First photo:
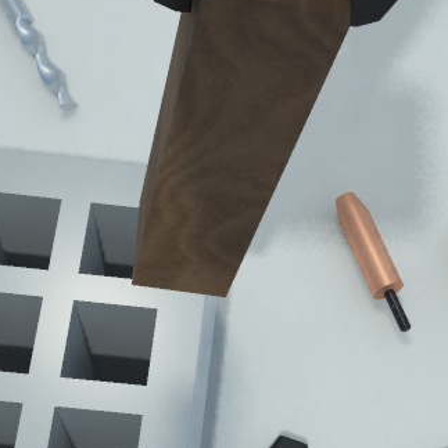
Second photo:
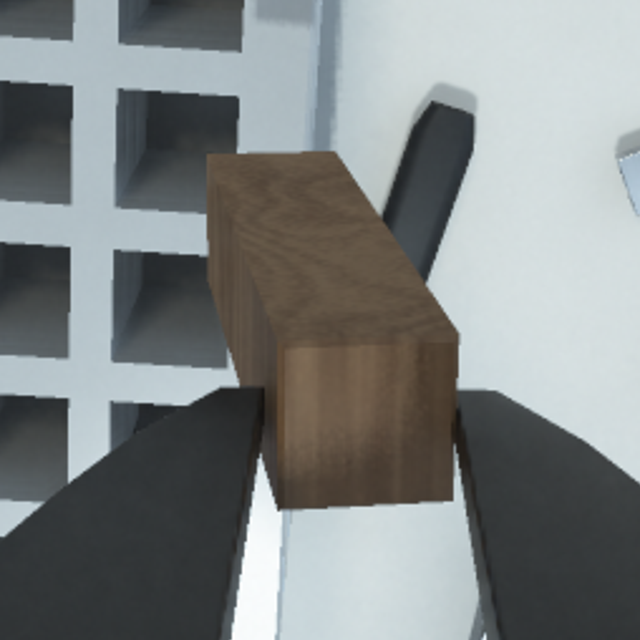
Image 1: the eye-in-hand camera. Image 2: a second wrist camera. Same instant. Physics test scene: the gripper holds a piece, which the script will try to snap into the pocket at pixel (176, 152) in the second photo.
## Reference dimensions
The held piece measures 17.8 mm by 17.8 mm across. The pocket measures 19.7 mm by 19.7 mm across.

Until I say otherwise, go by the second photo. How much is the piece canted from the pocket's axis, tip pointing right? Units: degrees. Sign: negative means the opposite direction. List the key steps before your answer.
Tip at [270, 214]
50 mm back along its center line: [324, 329]
If it were straight, that would be at [249, 325]
The difference has a component of 74.8 px right
At about 8.9 px/mm, that's 74.8 / 8.9 = 8.4 mm
Its back end leans asin(8.4 / 50) = 10° that way, so its tip points left
Answer: -10

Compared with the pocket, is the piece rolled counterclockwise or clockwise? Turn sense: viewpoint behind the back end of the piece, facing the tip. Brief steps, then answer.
Across its tip, its midline runs from [210, 216] to [329, 212]
Matched to the pocket, that would run from [211, 213] to [329, 215]
So it's rolled about 3° counterclockwise
Answer: Counterclockwise

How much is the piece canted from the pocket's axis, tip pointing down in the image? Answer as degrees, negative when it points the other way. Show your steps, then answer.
Tip at [270, 214]
50 mm back along its center line: [324, 329]
If it were straight, that would be at [249, 325]
The difference has a component of 6.0 px down in the image
At about 8.48 px/mm, that's 6.0 / 8.48 = 0.7 mm
Its back end leans asin(0.7 / 50) = 1° that way, so its tip points up in the image
Answer: -1

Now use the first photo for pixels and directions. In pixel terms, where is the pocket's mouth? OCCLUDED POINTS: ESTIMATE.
[109, 342]

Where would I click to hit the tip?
[181, 251]

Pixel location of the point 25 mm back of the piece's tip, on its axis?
[203, 183]

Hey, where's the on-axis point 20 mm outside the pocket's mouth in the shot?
[101, 304]

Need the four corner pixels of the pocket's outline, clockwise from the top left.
[73, 299], [157, 308], [146, 385], [59, 377]

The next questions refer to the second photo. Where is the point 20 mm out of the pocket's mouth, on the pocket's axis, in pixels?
[163, 181]

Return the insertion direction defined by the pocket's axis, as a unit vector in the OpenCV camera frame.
[0.01, -0.34, 0.94]

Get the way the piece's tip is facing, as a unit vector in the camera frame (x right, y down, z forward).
[-0.16, -0.35, 0.92]

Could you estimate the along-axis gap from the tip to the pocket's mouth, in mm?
43.7 mm

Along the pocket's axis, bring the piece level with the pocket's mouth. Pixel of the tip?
[283, 147]

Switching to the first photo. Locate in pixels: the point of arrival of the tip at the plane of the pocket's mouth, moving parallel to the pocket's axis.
[185, 341]

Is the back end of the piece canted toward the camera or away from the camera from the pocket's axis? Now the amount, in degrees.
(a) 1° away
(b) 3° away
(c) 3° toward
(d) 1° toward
c
